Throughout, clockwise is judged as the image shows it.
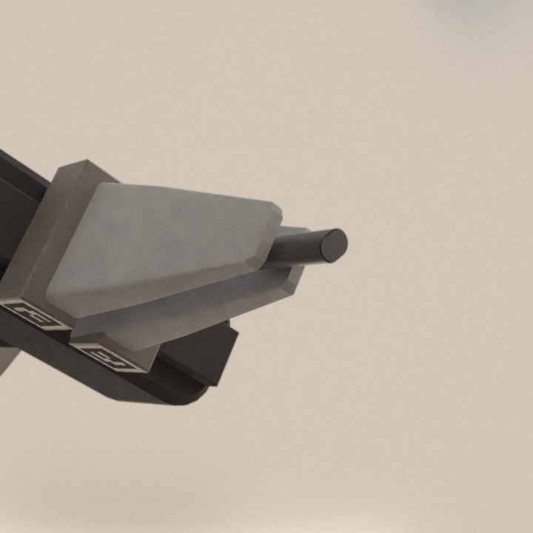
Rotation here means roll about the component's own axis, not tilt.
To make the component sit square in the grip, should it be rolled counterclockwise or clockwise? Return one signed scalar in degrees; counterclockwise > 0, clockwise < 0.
27.7
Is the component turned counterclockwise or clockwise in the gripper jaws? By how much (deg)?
Clockwise, 27.7°
